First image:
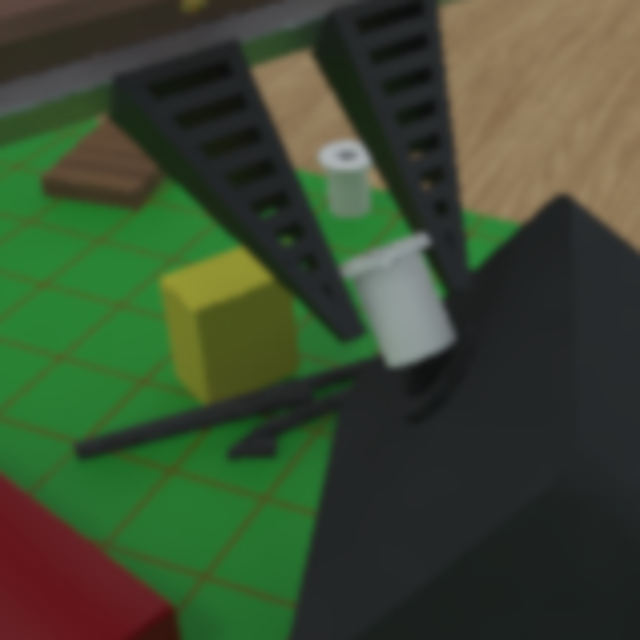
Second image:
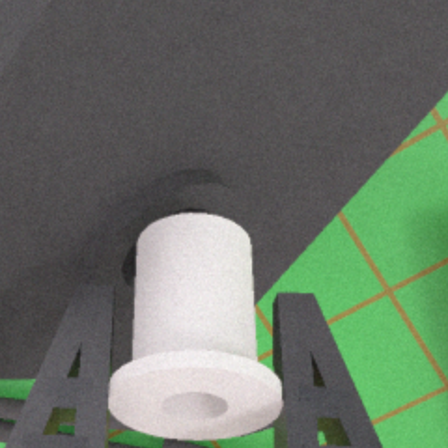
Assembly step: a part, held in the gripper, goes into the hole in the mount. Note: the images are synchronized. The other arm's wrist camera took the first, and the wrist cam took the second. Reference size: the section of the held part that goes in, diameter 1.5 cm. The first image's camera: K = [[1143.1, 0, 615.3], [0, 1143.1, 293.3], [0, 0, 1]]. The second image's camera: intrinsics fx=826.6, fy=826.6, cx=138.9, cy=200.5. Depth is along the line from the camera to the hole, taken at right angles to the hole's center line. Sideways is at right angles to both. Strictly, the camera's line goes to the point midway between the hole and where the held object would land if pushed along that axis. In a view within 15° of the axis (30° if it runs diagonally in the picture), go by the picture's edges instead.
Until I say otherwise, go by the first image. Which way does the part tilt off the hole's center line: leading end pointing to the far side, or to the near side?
Near side
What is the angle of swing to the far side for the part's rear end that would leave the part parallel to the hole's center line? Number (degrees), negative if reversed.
-9
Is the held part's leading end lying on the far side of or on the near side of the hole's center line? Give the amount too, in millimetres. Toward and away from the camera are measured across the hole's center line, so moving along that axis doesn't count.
Near side, 8 mm
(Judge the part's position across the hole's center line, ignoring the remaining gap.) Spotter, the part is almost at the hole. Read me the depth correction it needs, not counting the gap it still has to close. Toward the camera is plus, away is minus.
-8 mm
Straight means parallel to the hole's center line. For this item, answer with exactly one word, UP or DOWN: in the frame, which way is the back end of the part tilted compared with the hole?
UP
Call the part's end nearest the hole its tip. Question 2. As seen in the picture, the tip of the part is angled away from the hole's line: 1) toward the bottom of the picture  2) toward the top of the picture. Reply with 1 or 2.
1
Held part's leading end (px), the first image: [421, 351]
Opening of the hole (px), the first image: [429, 367]
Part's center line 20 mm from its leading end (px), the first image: [384, 262]
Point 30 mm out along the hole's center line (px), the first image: [315, 291]
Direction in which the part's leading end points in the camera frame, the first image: [0.35, 0.92, 0.18]
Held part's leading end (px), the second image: [193, 247]
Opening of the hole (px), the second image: [168, 249]
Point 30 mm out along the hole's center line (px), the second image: [299, 412]
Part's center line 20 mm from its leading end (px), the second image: [194, 386]
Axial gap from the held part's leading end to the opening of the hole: 7 mm
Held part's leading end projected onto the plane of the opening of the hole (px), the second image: [166, 214]
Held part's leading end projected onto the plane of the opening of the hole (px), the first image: [446, 367]
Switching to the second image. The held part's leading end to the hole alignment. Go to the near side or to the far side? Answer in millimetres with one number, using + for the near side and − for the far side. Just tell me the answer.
-8
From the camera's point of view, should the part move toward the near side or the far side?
Toward the far side.
